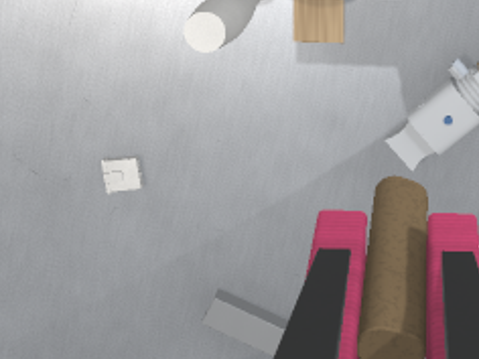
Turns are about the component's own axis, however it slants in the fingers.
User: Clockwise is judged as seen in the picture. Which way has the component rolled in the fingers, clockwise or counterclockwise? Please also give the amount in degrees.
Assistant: Clockwise, 18°
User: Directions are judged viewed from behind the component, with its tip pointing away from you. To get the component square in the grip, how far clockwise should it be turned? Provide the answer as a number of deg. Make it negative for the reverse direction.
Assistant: -18
